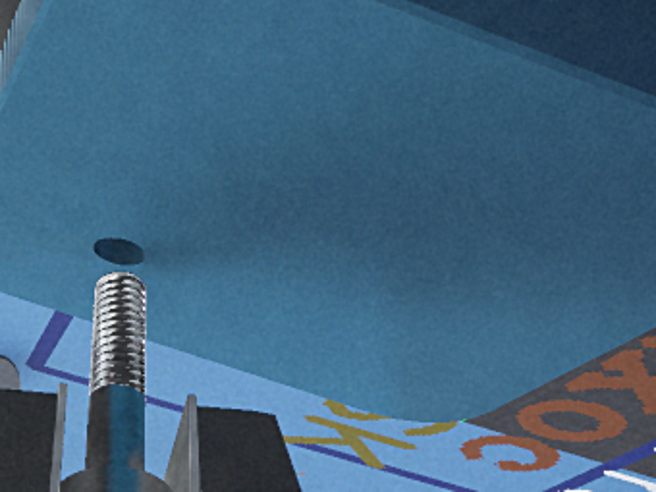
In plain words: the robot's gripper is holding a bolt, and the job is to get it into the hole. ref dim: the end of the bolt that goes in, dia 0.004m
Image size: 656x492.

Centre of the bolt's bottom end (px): (120, 286)
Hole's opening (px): (119, 251)
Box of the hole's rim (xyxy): [93, 237, 145, 265]
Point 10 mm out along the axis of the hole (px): (93, 382)
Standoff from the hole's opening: 2.5 mm
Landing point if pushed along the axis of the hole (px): (126, 256)

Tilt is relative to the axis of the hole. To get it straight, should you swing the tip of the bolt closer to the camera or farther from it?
closer

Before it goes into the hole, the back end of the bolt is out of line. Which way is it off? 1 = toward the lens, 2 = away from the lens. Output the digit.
1

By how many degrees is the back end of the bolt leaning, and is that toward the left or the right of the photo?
8°, toward the right.

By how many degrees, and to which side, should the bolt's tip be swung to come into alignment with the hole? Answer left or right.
8 degrees, right

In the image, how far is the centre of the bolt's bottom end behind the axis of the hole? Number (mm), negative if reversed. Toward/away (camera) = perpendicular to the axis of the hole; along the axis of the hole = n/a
0.4
